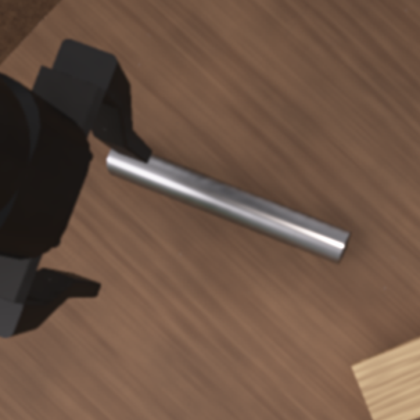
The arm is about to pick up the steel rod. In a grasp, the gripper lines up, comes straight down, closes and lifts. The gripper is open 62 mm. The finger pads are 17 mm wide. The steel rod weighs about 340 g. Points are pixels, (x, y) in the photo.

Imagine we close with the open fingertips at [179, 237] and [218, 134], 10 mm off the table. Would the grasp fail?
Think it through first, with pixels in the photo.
Way in: clear.
The fingers overlap it by 10 mm from their tips.
Width at the pads: 20 mm
Once gripped, the pads press on it head-on.
Weight: about 340 g
Center of mass: [231, 203], 20 mm horizontally from the middle of where it's gripped
The pads can hold that.
Answer: No.
